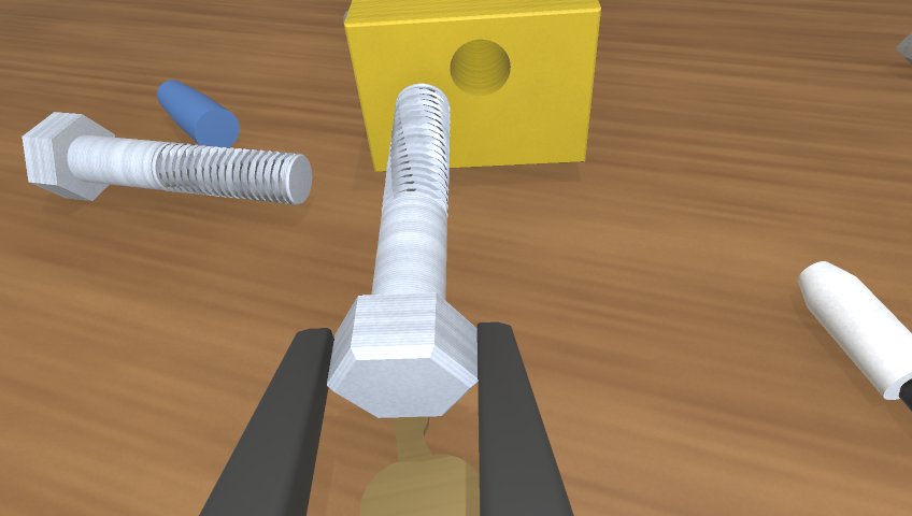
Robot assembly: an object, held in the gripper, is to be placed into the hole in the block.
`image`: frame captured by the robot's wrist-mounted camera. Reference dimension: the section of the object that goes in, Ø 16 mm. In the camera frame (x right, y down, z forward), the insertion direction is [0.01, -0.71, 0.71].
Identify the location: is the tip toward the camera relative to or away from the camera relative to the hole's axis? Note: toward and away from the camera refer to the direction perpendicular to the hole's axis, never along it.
Away
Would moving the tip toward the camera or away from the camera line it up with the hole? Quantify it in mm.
Toward, 11 mm
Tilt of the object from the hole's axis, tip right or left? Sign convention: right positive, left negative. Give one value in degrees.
-1
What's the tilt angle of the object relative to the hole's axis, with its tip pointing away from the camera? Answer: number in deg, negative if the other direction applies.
-3
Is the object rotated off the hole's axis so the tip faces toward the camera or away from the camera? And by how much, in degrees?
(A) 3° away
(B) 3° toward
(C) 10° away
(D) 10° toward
B
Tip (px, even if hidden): (422, 106)
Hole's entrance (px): (480, 68)
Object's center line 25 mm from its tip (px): (418, 162)
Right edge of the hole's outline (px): (510, 69)
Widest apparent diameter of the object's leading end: 50 px
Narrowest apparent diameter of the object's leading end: 43 px
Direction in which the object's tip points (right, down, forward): [0.00, -0.75, 0.66]
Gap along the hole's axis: 2 mm
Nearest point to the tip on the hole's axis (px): (480, 71)
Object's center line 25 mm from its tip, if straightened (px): (417, 157)
